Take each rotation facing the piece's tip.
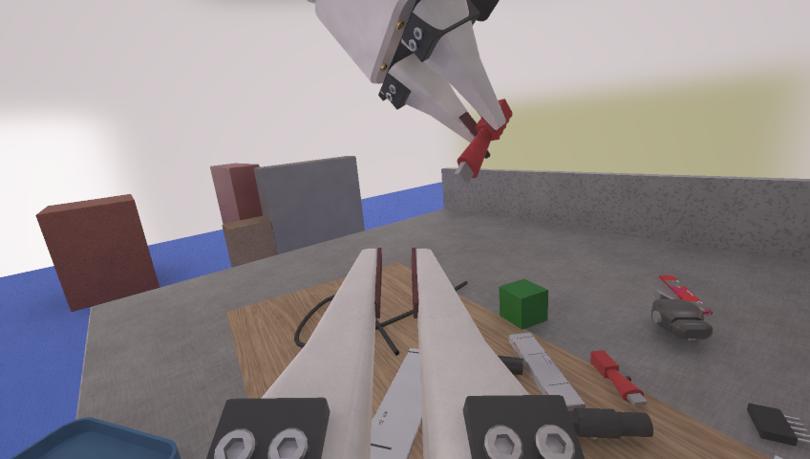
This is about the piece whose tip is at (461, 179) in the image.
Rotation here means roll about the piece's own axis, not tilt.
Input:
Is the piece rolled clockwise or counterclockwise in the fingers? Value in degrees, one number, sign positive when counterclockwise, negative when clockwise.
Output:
-28.0

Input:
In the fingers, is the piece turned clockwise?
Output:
yes
